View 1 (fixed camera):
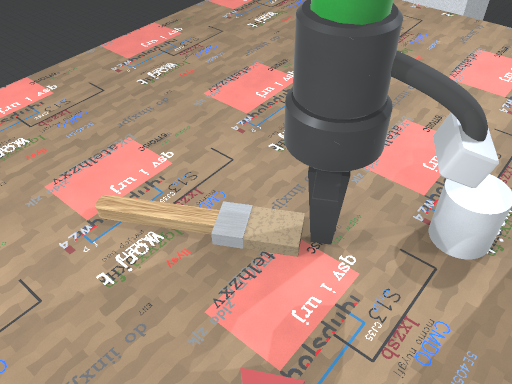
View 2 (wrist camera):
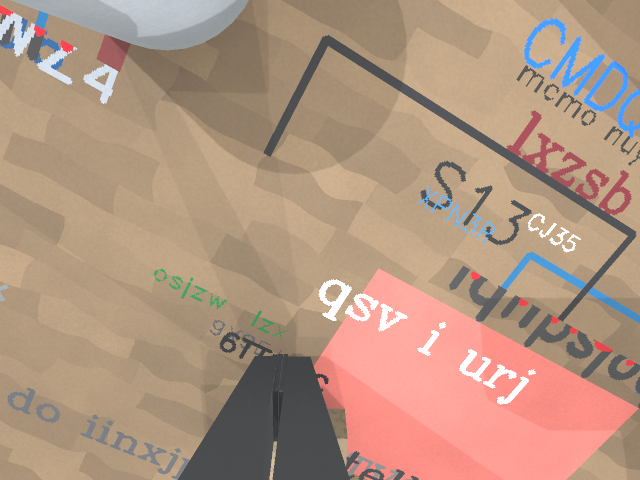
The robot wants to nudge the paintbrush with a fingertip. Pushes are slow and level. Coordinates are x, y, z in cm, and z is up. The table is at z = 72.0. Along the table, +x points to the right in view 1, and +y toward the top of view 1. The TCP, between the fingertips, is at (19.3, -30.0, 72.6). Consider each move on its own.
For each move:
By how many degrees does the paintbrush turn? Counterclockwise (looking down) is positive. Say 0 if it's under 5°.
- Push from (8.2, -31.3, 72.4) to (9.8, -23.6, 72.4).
-39
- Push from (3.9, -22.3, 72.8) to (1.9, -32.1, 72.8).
36
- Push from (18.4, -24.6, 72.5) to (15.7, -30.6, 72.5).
-21
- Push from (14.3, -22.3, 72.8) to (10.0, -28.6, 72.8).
0
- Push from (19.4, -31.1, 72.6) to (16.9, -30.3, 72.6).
0
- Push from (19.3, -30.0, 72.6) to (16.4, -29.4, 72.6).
0
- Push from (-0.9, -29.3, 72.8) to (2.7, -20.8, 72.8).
-32
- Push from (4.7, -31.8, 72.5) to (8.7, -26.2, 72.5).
-23
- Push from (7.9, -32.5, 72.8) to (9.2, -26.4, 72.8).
-22
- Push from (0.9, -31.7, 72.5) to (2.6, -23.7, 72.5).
-22
